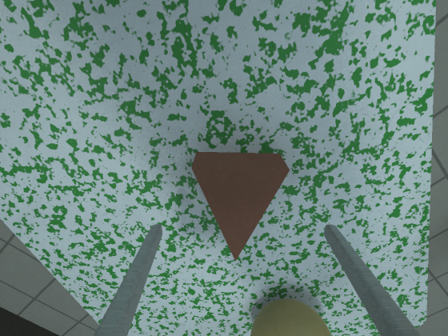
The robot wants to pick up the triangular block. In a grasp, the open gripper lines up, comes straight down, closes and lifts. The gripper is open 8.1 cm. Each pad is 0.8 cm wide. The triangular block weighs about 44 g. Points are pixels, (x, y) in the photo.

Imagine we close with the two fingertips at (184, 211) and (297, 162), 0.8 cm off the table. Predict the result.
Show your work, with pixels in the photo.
Way in: clear.
The fingers overlap it by 1.9 cm from their tips.
Width at the pads: 4.1 cm
Once gripped, the pads press on it about 20° from head-on.
Weight: about 44 g
Center of mass: (237, 193), 0.6 cm horizontally from the middle of where it's gripped
The pads can hold that.
Answer: It's held firmly, and lifts cleanly.
